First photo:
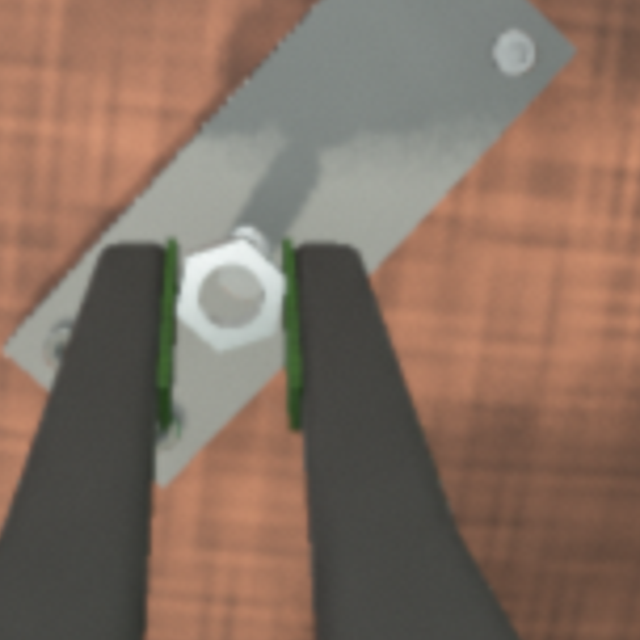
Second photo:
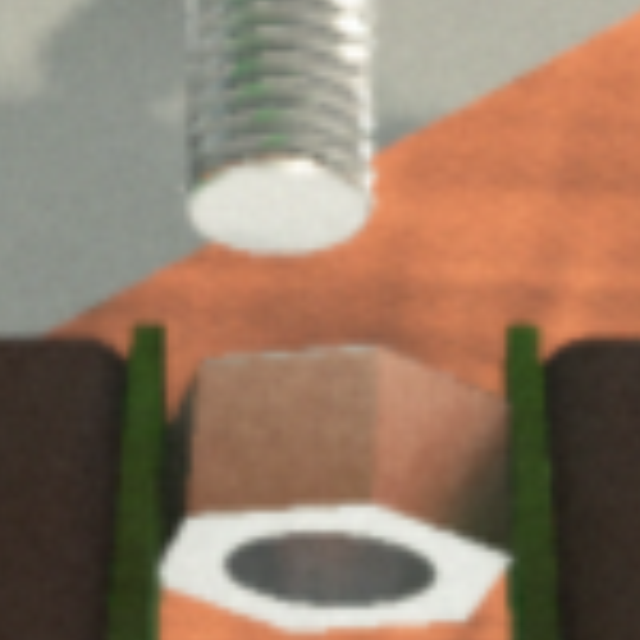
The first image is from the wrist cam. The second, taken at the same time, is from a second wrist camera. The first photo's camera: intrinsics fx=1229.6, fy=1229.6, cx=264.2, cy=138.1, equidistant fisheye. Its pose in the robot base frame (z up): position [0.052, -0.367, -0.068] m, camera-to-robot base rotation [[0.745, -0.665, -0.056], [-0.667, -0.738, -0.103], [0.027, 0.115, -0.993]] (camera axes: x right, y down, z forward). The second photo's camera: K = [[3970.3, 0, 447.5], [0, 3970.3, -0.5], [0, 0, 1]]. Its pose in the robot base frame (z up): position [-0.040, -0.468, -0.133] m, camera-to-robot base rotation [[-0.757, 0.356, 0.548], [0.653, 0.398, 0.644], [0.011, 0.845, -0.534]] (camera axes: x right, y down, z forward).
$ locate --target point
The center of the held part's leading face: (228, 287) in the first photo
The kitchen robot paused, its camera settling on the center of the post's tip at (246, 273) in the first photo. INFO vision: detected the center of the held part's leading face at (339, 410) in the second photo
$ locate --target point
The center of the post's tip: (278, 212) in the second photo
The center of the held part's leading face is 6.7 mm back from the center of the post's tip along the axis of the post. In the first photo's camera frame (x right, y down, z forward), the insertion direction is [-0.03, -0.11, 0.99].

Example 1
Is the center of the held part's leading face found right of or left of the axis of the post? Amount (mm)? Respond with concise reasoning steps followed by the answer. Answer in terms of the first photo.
Leading end at (228, 287), post at (246, 273)
Gap along the axis ≈ 6.7 mm
Pushed straight on, it lands at (228, 272)
Its miss has a component of 18.1 px left
Scale that way ≈ 9.57 px/mm
Offset = 18.1 / 9.57 = 1.9 mm
=> Left, 1.9 mm
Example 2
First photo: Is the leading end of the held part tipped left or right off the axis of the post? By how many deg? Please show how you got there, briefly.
Leading end at (228, 287)
10 mm back along its center line: (233, 306)
If it were straight, that would be at (228, 312)
The difference has a component of 5.4 px right
At about 10.98 px/mm, that's 5.4 / 10.98 = 0.5 mm
Its back end leans asin(0.5 / 10) = 3° that way, so its leading end points left
=> Left, 3°
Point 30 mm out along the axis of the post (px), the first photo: (251, 356)
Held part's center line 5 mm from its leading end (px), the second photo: (330, 567)
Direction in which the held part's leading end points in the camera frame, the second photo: [0.04, -0.88, 0.48]
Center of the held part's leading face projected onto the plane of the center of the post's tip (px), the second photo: (340, 215)
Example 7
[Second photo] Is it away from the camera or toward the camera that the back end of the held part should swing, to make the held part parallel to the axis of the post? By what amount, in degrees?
Toward, 4°
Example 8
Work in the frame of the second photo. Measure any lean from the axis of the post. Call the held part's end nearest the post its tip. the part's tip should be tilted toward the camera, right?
no
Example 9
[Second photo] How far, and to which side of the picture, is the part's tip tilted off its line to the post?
3° to the right
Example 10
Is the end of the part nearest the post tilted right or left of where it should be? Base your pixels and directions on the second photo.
right
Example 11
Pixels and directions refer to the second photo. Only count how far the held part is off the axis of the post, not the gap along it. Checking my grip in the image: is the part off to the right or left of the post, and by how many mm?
Right, 1.9 mm
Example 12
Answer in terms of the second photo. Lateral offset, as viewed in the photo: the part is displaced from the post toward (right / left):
Right
